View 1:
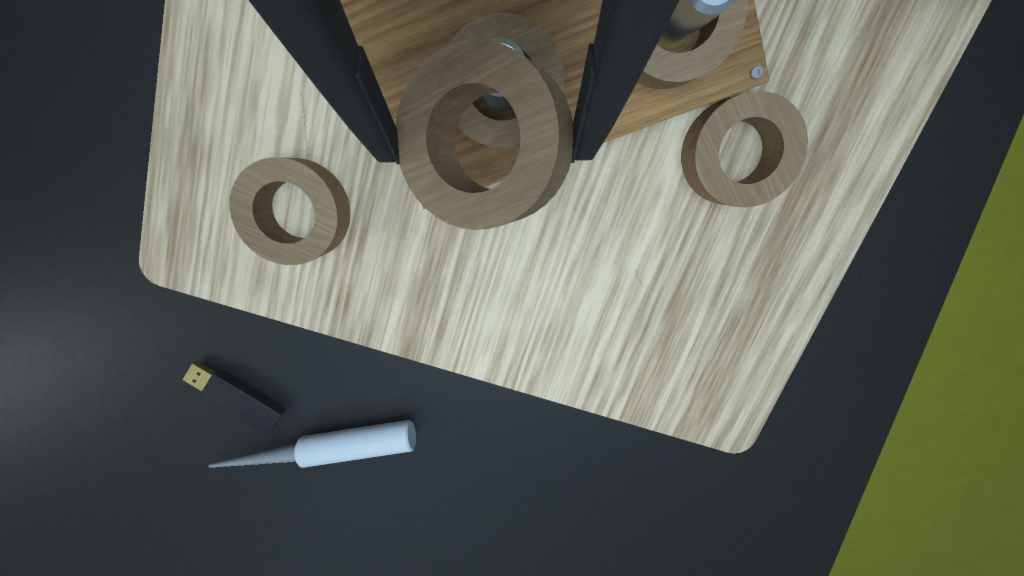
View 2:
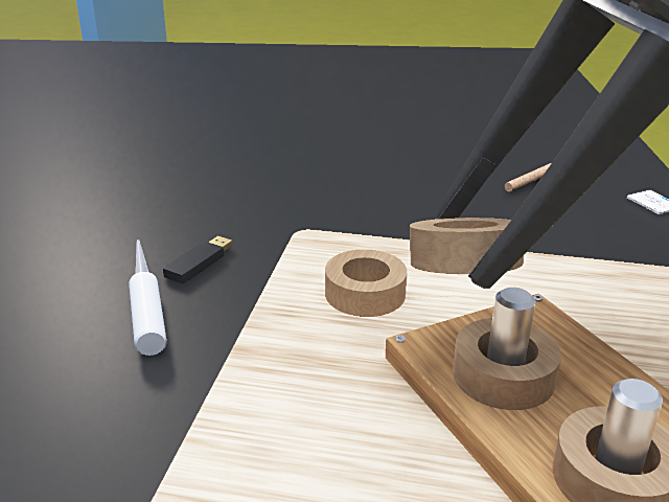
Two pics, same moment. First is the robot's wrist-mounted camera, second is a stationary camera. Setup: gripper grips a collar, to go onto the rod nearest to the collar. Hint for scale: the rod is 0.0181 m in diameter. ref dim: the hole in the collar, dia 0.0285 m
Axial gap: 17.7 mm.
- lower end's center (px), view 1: (496, 142)
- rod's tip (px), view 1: (499, 66)
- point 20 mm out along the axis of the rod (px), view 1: (497, 51)
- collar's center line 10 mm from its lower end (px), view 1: (483, 141)
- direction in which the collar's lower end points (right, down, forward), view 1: [0.36, -0.25, 0.90]
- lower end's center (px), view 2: (466, 263)
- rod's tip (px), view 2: (516, 295)
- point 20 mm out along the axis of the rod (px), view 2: (521, 257)
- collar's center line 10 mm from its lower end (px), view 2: (465, 241)
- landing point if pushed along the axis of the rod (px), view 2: (462, 297)
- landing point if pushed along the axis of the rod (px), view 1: (498, 145)
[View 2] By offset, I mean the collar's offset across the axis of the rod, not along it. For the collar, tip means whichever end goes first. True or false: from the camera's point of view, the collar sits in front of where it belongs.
True
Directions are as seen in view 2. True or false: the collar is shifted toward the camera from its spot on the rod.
True
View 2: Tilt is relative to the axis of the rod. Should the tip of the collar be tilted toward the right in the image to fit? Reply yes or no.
no
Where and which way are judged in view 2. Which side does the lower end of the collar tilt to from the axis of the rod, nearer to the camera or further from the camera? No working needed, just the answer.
nearer
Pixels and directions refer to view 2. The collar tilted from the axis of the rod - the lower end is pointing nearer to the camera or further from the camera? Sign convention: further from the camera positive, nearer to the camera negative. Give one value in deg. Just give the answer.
-19
